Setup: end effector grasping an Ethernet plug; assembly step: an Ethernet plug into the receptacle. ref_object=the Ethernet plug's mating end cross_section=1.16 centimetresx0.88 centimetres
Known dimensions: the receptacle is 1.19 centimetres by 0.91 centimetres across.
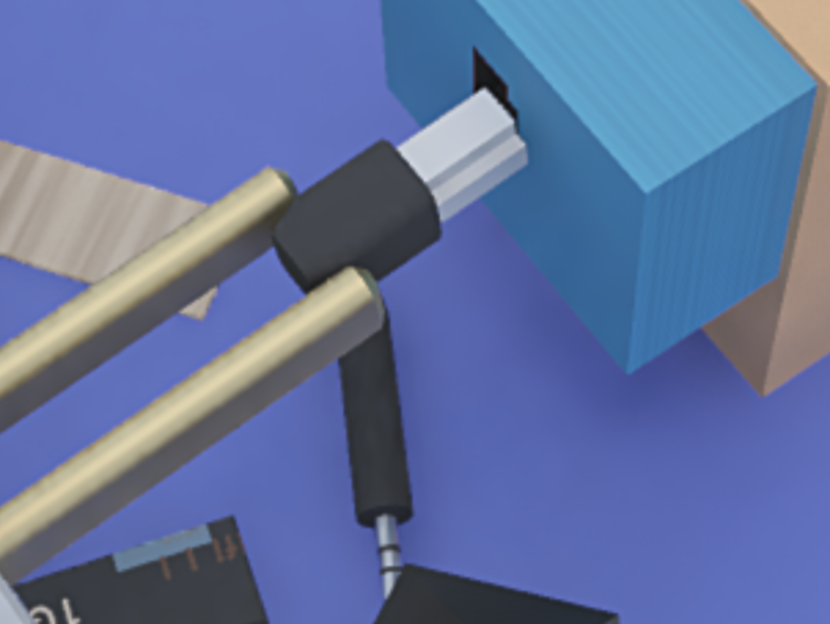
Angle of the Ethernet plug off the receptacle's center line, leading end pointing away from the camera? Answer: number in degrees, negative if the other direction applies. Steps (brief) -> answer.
Leading end at x=503, y=125
30 mm back along its center line: x=322, y=249
If it were straight, that would be at x=318, y=238
The difference has a component of 3.5 px further from the camera
At about 1.73 px/mm, that's 3.5 / 1.73 = 2.0 mm
Its rear end leans asin(2.0 / 30) = 4° that way, so its leading end points nearer to the camera
Final answer: -4
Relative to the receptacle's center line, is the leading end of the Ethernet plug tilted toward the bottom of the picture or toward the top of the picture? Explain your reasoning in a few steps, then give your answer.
Leading end at x=503, y=125
30 mm back along its center line: x=322, y=249
If it were straight, that would be at x=318, y=238
The difference has a component of 11.6 px toward the bottom of the picture
At about 7.58 px/mm, that's 11.6 / 7.58 = 1.5 mm
Its rear end leans asin(1.5 / 30) = 3° that way, so its leading end points toward the top of the picture
Final answer: Up
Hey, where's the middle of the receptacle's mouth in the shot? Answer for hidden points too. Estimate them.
x=490, y=92
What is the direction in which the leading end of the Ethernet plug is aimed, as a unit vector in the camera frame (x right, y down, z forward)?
[0.80, -0.56, 0.20]
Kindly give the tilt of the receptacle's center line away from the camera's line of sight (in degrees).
72°
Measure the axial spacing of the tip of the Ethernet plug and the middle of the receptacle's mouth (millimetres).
1.6 mm
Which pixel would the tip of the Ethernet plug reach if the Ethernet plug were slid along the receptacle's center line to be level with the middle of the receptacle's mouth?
x=512, y=119
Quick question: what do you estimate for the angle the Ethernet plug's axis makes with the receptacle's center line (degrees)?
5°
